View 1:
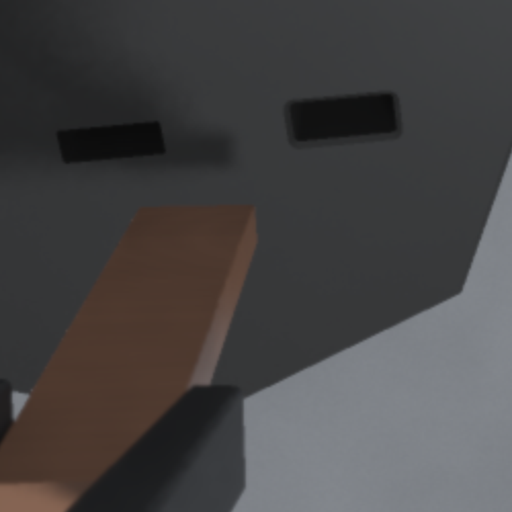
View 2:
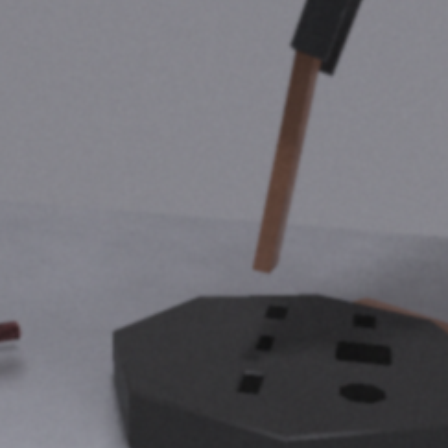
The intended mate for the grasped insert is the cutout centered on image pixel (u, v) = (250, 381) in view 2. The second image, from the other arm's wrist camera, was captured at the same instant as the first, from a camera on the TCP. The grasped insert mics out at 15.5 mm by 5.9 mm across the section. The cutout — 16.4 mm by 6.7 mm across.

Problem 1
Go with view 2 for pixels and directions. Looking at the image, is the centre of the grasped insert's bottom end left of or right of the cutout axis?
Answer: Right
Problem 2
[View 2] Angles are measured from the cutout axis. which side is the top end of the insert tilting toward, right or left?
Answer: right
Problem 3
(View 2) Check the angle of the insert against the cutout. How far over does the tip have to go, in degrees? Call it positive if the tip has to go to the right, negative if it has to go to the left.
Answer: +8°
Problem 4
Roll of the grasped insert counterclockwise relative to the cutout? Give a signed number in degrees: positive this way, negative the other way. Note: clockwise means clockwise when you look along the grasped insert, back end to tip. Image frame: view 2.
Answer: -4
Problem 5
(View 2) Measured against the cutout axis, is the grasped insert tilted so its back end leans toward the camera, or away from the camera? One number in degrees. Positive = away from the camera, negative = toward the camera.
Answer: 1
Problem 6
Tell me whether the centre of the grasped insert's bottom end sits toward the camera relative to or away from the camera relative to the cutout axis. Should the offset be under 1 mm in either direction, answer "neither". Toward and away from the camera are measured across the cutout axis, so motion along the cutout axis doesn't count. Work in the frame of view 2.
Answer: Away
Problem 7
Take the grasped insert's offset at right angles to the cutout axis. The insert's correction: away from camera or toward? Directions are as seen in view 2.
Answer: Toward the camera.
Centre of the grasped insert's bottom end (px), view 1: (198, 225)
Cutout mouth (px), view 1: (343, 120)
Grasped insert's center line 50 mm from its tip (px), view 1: (126, 384)
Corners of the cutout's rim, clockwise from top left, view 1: (288, 105), (392, 95), (397, 134), (294, 144)
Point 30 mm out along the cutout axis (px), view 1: (341, 203)
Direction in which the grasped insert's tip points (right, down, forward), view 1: [-0.12, -0.34, 0.93]
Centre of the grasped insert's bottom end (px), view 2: (265, 266)
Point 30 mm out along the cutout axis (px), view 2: (255, 292)
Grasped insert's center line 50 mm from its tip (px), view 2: (297, 111)
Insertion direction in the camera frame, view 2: [-0.09, 0.92, 0.37]
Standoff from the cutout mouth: 33.0 mm
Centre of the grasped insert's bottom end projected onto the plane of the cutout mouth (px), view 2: (260, 359)
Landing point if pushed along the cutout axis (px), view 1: (218, 130)
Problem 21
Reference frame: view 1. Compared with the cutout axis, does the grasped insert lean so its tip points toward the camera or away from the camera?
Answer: Away
